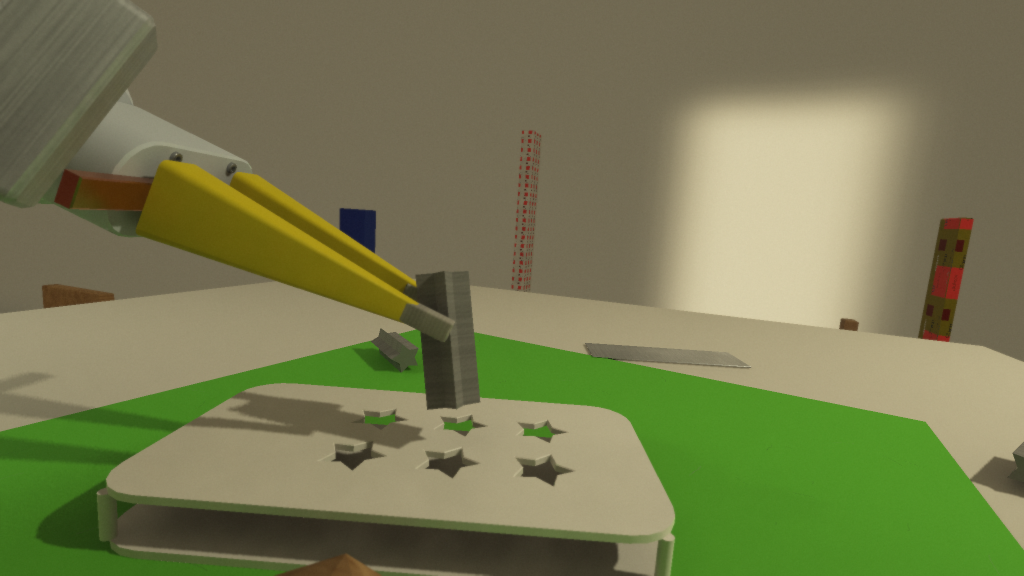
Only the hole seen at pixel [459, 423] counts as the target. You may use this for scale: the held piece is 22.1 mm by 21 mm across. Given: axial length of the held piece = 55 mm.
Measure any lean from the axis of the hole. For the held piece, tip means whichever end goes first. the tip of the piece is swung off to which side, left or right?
right

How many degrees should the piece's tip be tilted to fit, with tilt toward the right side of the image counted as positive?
-8°

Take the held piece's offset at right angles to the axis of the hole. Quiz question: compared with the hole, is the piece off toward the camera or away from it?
Toward it

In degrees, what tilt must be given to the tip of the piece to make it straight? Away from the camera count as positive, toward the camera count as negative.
+12°

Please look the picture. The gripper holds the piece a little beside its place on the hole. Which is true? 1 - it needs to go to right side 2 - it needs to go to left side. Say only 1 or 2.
1
